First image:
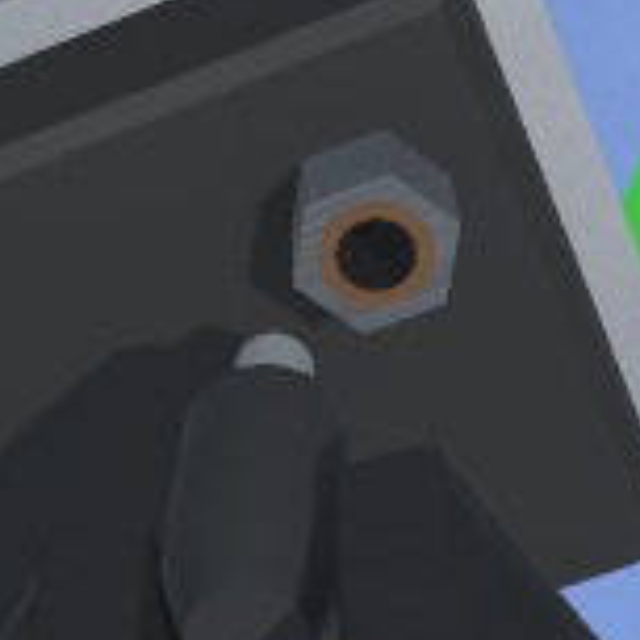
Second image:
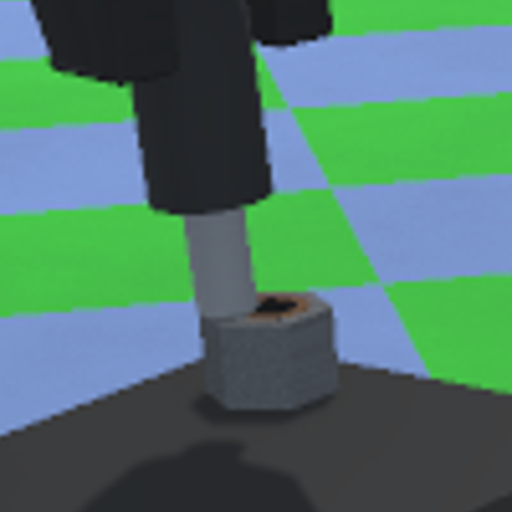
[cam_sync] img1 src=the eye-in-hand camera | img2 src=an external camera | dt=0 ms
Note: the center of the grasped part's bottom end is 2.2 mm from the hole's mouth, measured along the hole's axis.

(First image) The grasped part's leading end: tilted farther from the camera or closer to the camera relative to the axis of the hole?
Farther
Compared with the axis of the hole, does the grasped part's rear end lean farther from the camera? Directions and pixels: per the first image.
No
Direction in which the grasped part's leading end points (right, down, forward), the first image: [0.05, -0.39, 0.92]
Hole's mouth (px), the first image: (376, 255)
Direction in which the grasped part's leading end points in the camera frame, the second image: [0.08, 0.92, 0.38]
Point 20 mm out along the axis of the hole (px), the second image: (248, 95)
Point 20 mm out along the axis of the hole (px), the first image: (392, 397)
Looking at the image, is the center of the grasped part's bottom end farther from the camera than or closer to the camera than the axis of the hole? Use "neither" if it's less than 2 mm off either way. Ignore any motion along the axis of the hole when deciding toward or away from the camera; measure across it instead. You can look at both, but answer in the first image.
Farther
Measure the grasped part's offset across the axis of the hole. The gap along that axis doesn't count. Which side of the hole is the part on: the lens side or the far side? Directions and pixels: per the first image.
the far side
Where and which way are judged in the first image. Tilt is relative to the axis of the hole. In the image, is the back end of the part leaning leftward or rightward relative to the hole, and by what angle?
Leftward, 3°
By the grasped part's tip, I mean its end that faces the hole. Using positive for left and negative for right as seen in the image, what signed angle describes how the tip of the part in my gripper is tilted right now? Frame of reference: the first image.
-3°
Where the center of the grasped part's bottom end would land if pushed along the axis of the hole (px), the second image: (230, 340)
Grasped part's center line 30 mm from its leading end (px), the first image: (251, 601)
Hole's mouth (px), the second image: (265, 307)
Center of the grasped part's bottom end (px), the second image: (228, 316)
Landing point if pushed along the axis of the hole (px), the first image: (274, 348)
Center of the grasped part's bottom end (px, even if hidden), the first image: (275, 362)
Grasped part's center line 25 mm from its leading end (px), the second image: (188, 41)
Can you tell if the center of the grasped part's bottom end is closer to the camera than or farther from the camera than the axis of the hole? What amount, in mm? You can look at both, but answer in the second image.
Closer, 9.8 mm
